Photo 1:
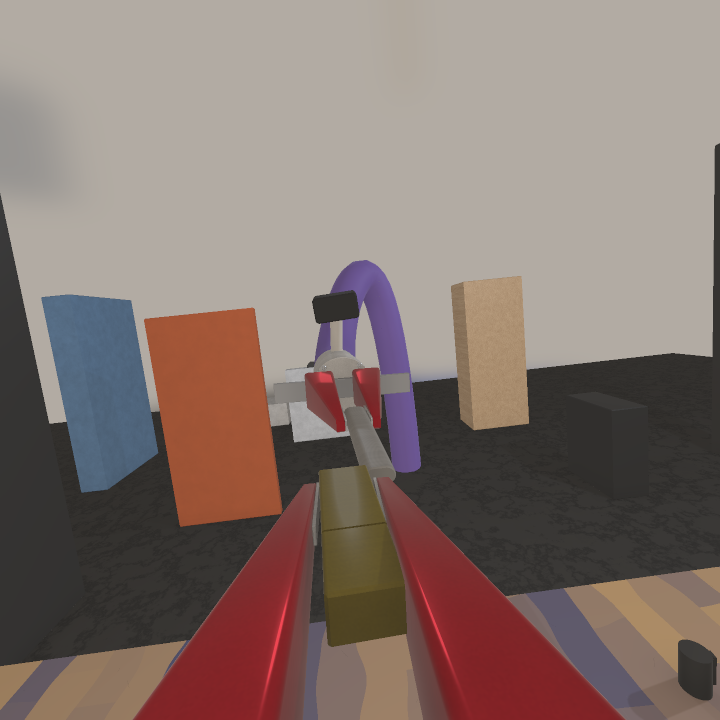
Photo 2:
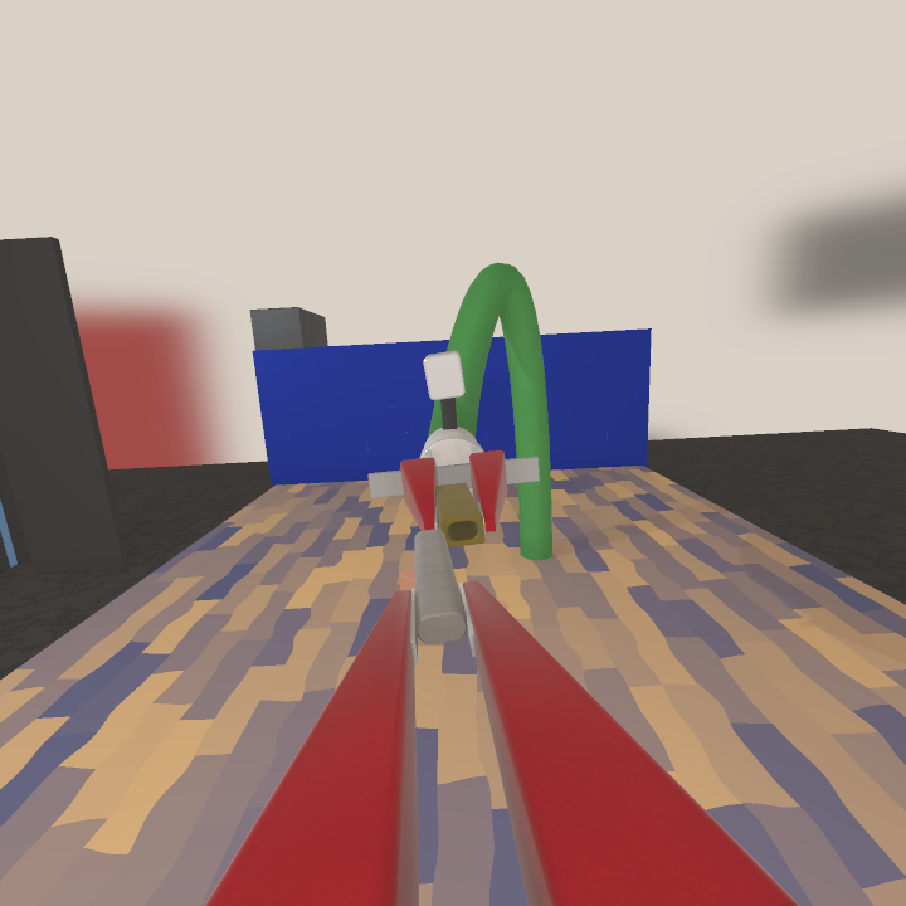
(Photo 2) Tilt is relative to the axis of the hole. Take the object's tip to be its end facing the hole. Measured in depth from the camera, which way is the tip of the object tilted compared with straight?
Away from the camera
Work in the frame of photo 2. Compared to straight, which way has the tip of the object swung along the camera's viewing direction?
Away from the camera
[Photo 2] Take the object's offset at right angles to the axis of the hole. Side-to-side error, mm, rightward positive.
-16.7 mm
